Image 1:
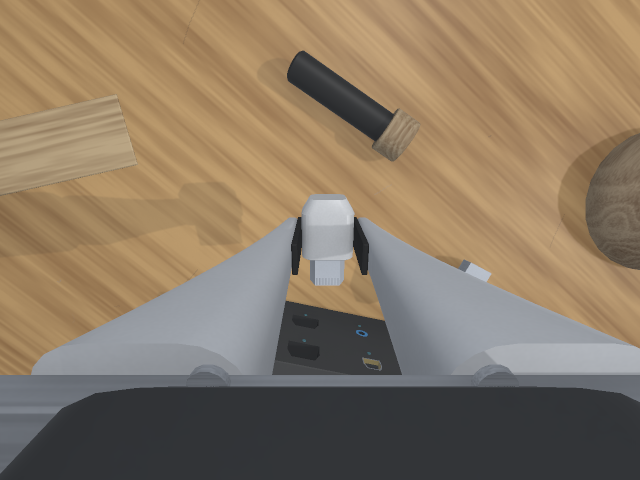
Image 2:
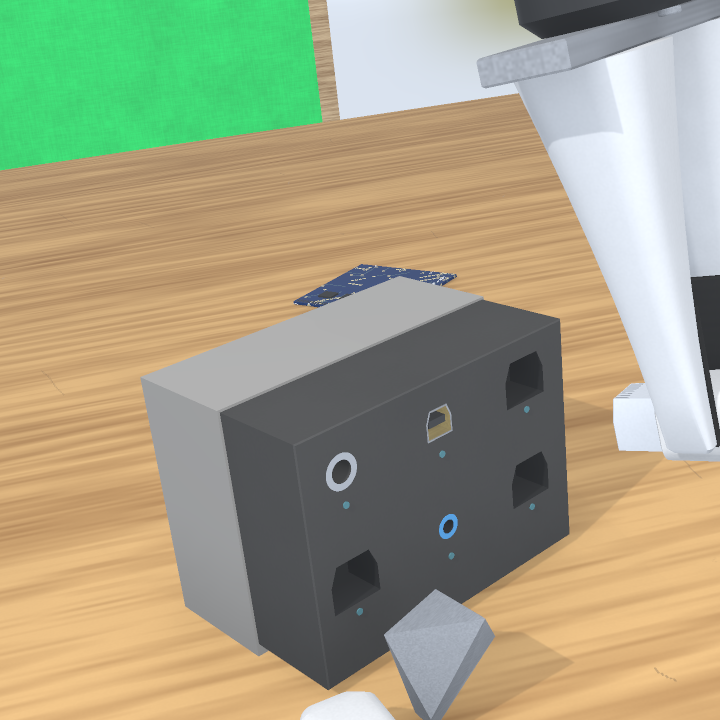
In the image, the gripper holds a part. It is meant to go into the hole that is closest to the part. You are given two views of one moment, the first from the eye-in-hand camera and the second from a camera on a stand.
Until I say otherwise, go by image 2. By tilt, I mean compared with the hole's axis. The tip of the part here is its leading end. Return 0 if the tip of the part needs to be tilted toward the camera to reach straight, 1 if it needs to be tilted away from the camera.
1
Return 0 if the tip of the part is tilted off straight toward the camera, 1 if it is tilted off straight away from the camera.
0
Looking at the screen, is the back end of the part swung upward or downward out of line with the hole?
upward
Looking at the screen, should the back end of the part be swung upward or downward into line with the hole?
downward
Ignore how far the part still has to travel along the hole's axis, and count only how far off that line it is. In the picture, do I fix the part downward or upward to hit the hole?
Fix it upward in the picture.
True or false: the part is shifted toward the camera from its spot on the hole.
True
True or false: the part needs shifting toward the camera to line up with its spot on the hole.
False
